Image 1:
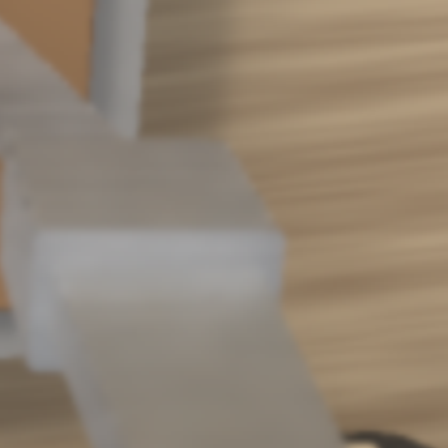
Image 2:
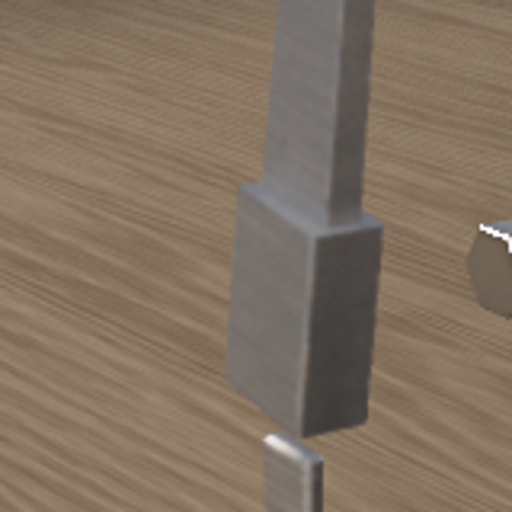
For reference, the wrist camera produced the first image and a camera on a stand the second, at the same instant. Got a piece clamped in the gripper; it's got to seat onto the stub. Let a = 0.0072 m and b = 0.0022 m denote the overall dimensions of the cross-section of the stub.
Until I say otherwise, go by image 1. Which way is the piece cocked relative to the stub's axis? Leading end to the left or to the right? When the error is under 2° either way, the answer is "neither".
Right

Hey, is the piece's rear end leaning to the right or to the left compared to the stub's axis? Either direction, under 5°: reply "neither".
Left
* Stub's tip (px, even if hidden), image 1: [95, 183]
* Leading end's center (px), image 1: [112, 202]
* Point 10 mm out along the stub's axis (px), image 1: [143, 232]
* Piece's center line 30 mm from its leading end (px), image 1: [190, 384]
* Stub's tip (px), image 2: [293, 443]
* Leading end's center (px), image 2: [294, 403]
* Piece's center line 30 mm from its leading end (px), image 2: [321, 62]
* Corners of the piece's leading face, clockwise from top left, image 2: [221, 381], [292, 366], [369, 425], [296, 442]
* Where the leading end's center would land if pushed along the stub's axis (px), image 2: [294, 442]
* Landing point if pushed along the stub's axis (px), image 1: [96, 186]
